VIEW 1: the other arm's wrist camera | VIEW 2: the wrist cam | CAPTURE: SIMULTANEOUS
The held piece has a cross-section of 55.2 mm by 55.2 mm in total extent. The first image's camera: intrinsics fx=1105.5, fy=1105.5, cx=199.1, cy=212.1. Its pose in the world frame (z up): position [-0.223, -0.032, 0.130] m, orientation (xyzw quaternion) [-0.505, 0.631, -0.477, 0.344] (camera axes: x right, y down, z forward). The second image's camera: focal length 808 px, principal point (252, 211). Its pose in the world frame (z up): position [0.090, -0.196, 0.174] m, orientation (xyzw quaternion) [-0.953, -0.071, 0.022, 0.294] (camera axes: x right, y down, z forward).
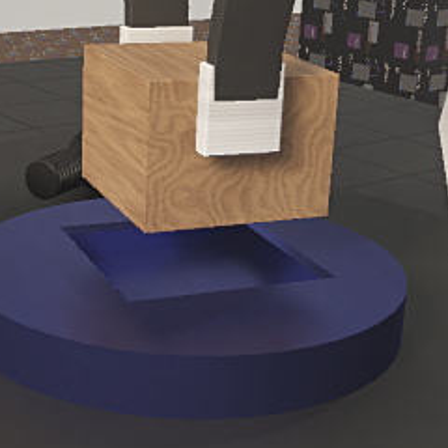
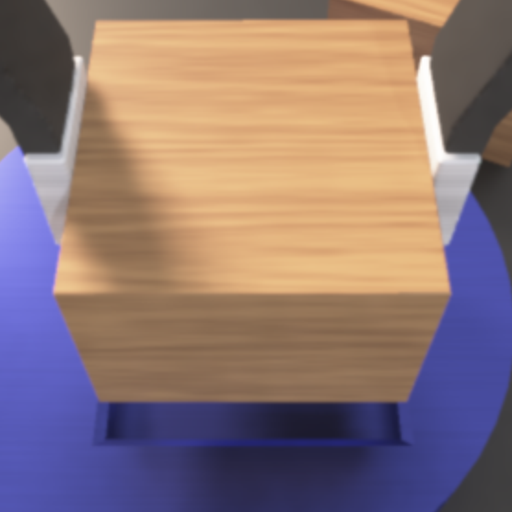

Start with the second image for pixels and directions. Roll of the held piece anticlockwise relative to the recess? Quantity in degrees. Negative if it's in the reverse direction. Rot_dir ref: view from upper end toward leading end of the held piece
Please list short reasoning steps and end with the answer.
Across its leading end, its midline runs from (114, 270) to (391, 269)
Matched to the recess, that would run from (114, 270) to (391, 269)
So it's rolled about 0°
=> 0
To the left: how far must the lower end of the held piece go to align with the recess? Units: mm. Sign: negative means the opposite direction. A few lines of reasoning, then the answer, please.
Leading end at (253, 270), recess at (253, 303)
Gap along the axis ≈ 17.4 mm
Pushed straight in, it lands at (253, 310)
Its miss has a component of 0.3 px to the left
Scale that way ≈ 4.59 px/mm
Offset = 0.3 / 4.59 = 0.1 mm
=> -0.1
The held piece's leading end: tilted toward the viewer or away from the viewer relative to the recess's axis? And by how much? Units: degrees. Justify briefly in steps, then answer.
If it were straight, the held piece would be seen about 30° from end-on
It's seen about 30° from end-on
Its upper end leans 30 - 30 = 0°
=> 0°
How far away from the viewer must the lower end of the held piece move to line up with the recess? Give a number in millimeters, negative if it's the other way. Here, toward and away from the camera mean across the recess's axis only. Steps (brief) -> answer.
The second image: leading end at (253, 270), recess at (253, 303)
The first image: leading end at (199, 195), recess at (191, 251)
Let g be the gap along the axis, d the offset away from the second image's camera, and s the offset to the right in the second image
s ≈ -0.1 mm
In the second image it looks 6.6 mm out along the axis: 0.47 g + 0.89 d = 6.6
In the first image it looks 16.5 mm out along the axis: 0.94 g - 0.14 d + 0.31 s = 16.5
Solving: g = 17.3 mm, d = -1.7 mm
=> 1.7
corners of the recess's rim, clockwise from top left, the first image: (67, 228), (238, 213), (326, 275), (132, 298)
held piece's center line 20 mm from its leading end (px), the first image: (202, 129)
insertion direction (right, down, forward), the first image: [-0.05, 0.95, 0.31]
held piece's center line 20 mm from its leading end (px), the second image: (252, 213)
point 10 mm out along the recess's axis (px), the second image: (253, 280)
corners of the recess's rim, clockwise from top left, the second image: (129, 193), (377, 193), (403, 436), (103, 436)
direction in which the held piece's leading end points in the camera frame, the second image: [0.00, 0.57, 0.82]
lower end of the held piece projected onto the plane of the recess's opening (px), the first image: (196, 250)
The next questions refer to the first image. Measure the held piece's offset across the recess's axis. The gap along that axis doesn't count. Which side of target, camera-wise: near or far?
Far.
